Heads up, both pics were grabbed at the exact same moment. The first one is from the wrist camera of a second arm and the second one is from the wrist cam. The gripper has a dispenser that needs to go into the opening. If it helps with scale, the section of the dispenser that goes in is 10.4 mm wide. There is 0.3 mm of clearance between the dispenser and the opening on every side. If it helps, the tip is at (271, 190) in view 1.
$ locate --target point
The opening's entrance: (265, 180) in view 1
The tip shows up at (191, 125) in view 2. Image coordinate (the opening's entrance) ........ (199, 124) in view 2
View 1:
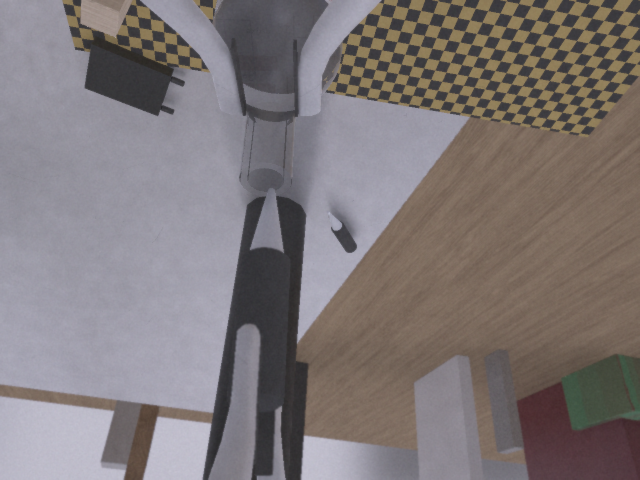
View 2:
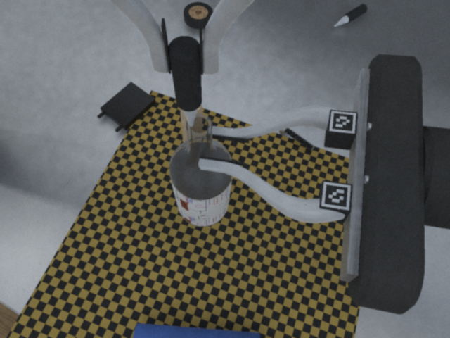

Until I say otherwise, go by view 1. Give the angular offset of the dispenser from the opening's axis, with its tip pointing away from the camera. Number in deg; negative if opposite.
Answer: 0
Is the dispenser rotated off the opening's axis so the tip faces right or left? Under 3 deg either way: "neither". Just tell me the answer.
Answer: neither
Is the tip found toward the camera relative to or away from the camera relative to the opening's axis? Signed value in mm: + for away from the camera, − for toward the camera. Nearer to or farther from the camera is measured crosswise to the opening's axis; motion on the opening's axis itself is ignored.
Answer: 4
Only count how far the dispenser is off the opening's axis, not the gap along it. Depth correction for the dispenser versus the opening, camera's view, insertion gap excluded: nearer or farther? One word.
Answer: nearer
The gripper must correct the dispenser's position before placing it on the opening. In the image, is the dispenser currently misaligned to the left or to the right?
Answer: To the right
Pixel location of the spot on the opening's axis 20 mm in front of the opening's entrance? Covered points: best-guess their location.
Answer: (261, 234)
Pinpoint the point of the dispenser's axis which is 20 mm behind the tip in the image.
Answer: (267, 244)
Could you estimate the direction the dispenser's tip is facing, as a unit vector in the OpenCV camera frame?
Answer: [0.01, -0.83, 0.55]
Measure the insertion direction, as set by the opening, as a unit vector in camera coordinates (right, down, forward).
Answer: [0.01, -0.83, 0.55]
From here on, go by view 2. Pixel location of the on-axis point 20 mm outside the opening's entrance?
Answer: (198, 106)
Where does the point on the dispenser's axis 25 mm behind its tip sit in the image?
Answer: (189, 101)
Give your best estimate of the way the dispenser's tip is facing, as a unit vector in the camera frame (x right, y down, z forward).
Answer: [-0.04, 0.40, 0.91]
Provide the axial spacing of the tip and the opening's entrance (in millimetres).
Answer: 0
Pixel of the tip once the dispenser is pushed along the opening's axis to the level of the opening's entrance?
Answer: (191, 125)
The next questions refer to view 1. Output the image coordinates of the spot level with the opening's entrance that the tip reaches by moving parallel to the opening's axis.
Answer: (271, 189)
